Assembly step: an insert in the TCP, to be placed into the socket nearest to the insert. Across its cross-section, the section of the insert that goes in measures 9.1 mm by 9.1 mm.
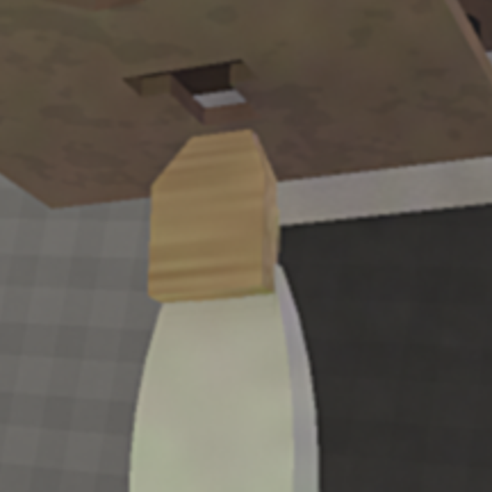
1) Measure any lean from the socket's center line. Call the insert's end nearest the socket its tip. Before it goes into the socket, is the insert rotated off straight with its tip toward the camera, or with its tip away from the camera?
It's rotated with its tip toward the camera.
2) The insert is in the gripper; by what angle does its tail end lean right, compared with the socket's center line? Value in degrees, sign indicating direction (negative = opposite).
1
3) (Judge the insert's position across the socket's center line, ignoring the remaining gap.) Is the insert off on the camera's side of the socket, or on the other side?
the camera's side
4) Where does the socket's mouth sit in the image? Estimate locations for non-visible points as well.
(207, 96)
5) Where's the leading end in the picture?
(233, 144)
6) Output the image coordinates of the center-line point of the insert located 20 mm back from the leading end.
(225, 400)
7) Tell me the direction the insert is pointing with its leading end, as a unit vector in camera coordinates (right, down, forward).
[0.03, -0.98, 0.18]
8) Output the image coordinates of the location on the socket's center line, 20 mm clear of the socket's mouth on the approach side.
(194, 339)
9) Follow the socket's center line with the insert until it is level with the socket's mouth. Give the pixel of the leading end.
(236, 84)
